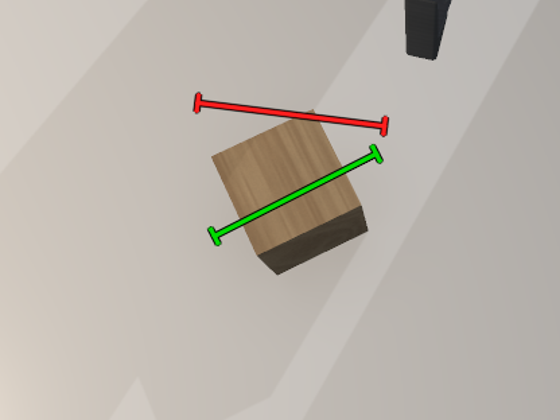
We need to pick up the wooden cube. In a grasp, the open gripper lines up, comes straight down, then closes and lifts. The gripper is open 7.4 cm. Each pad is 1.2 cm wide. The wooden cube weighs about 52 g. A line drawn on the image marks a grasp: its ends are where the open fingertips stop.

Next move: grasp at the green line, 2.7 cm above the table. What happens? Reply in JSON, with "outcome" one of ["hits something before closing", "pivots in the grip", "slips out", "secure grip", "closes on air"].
{"outcome": "secure grip"}
